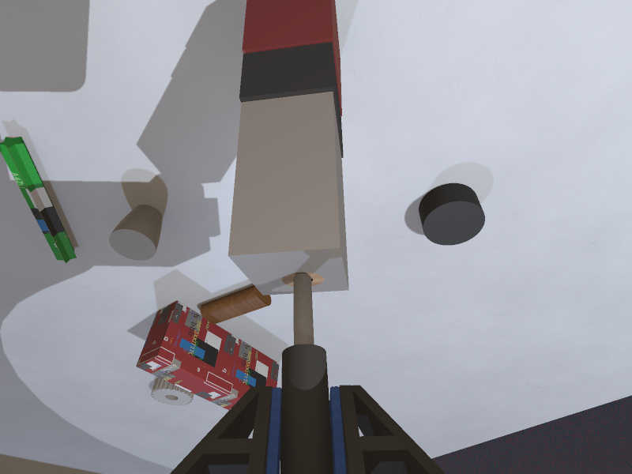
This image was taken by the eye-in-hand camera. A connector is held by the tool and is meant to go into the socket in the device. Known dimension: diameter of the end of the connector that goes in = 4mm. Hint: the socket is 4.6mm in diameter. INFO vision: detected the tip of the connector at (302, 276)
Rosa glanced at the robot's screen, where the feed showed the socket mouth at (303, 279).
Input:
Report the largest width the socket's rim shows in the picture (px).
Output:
20

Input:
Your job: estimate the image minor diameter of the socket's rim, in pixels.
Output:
7

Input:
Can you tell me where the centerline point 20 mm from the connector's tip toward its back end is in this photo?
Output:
(304, 363)

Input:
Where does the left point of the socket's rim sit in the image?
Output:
(293, 279)

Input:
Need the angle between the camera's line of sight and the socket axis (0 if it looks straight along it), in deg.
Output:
71

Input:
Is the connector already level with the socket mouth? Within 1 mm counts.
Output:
yes

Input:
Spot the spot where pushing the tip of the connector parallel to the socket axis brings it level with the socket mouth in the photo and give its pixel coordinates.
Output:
(302, 274)

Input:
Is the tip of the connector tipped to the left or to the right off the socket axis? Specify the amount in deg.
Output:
1° left

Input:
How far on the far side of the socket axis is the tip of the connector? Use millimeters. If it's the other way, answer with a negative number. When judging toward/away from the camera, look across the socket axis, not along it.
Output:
-3.7

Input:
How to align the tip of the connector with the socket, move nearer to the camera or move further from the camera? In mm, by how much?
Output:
3.7 mm further

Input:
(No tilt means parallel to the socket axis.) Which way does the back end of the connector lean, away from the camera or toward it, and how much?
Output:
Toward the camera, 15 degrees.

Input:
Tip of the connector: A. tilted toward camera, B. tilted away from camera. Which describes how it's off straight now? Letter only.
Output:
B

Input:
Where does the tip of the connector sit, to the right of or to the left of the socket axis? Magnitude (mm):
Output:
0.2 mm left

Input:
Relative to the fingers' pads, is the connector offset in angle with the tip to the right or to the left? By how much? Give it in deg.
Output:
1° left
